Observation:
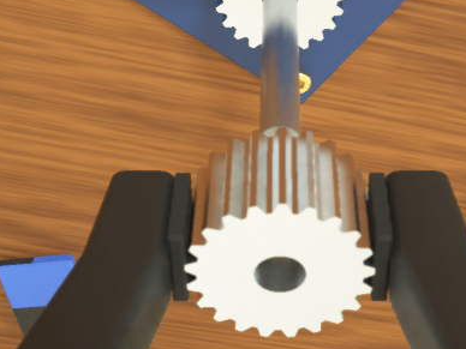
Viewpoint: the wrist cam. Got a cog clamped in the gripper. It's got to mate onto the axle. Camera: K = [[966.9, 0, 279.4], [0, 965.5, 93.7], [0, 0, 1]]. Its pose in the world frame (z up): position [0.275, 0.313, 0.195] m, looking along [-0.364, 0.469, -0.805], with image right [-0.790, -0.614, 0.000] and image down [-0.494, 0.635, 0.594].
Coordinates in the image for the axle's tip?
[280, 142]
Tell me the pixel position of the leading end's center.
[280, 195]
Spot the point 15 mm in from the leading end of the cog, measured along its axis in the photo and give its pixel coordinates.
[280, 265]
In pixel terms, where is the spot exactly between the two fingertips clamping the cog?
[279, 203]
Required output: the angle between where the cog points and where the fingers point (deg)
0°
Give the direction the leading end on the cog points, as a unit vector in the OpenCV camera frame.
[0.00, -0.59, 0.80]
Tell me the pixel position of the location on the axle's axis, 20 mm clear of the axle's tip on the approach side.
[280, 225]
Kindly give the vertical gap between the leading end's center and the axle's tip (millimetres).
14.4 mm
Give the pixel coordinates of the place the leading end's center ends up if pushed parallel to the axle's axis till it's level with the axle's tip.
[280, 137]
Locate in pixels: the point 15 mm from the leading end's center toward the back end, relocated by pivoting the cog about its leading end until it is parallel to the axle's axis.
[280, 265]
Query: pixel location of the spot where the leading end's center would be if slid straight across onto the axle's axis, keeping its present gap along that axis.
[280, 200]
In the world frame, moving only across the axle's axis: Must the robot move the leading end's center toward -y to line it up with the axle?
No
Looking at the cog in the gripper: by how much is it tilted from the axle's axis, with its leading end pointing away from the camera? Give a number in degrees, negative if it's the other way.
0
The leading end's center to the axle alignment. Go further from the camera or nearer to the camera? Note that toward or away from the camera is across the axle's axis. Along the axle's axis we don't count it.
Further
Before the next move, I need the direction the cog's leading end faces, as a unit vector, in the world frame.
[0.00, 0.00, -1.00]
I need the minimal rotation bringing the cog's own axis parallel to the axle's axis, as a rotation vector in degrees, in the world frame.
[0, 0, 0]
